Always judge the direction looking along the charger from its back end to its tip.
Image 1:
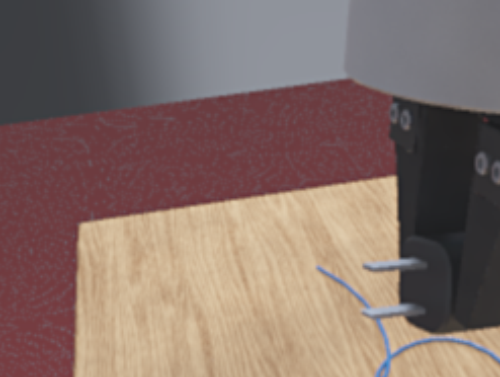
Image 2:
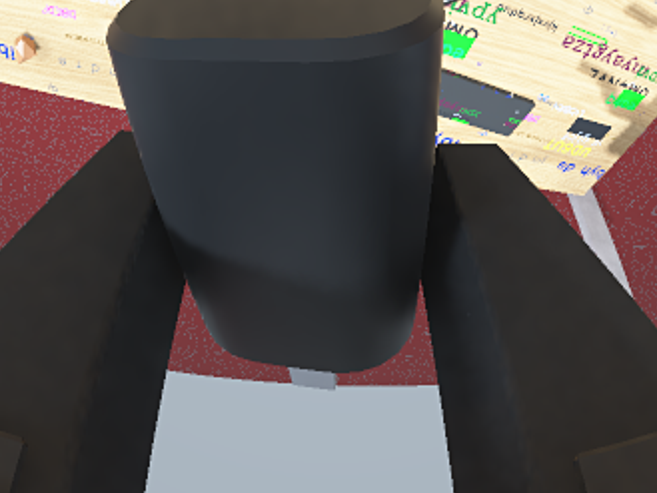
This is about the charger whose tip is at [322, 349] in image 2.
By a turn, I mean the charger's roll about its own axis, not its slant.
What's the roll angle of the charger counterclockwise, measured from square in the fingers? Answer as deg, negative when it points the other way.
-10.0
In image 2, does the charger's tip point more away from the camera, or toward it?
away
